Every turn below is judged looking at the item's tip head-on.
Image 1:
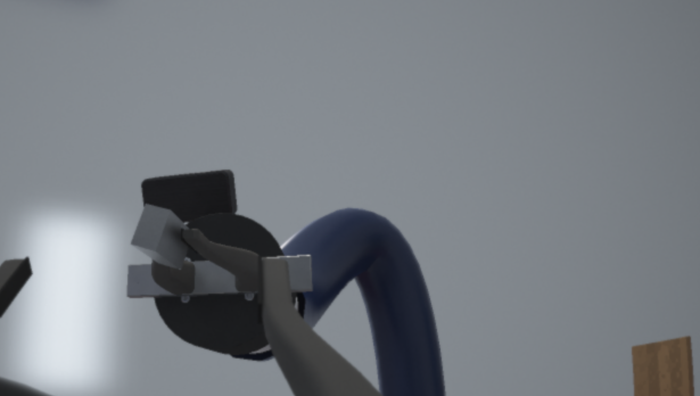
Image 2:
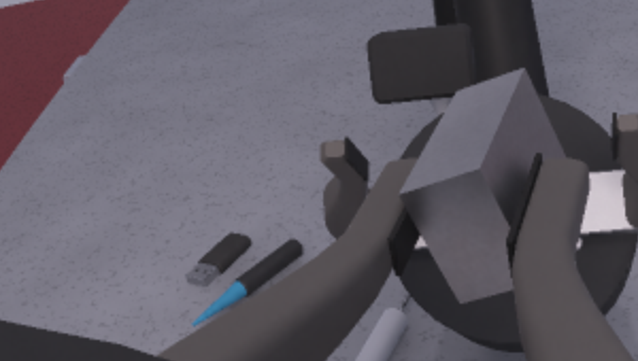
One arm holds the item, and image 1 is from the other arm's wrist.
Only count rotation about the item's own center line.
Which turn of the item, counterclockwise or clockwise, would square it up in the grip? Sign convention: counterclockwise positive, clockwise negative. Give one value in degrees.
19
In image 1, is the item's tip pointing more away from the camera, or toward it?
toward
